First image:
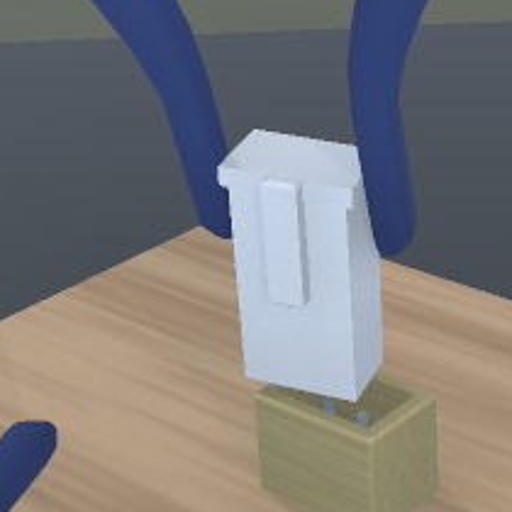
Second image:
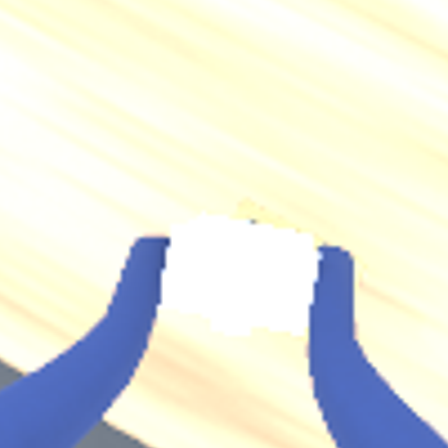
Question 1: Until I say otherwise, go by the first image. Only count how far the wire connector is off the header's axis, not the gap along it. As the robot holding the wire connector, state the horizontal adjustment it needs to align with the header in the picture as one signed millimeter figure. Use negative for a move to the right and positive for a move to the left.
-2.6 mm
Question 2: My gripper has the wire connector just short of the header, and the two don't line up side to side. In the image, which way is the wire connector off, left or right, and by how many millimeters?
Left, 2.6 mm
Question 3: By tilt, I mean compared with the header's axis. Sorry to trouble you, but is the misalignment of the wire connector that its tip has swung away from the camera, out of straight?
Yes
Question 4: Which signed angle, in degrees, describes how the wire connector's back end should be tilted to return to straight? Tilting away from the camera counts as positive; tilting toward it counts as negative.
+7°
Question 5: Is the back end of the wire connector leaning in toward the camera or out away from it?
toward
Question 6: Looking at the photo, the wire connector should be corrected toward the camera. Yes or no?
Yes
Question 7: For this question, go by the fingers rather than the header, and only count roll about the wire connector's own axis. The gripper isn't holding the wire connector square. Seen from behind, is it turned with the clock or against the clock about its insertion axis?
It's turned with the clock.
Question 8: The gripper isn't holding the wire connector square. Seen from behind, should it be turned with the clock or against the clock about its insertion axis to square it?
It should be turned against the clock.
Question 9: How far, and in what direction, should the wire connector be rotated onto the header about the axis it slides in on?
17 degrees clockwise
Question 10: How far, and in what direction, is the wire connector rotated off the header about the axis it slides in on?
17 degrees counterclockwise
